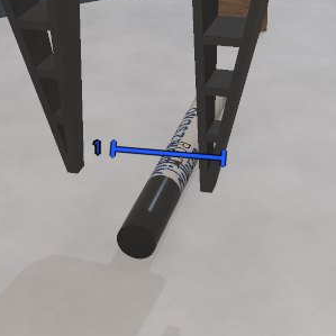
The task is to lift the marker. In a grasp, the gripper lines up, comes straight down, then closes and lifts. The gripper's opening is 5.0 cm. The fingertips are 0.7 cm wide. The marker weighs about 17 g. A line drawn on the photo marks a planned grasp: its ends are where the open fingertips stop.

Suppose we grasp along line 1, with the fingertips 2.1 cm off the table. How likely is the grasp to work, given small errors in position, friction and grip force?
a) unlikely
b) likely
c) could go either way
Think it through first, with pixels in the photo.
Open fingertips: (113, 148) and (223, 158)
Way in: clear.
Between the pads: nothing. They close 0.5 cm short of it.
Answer: a
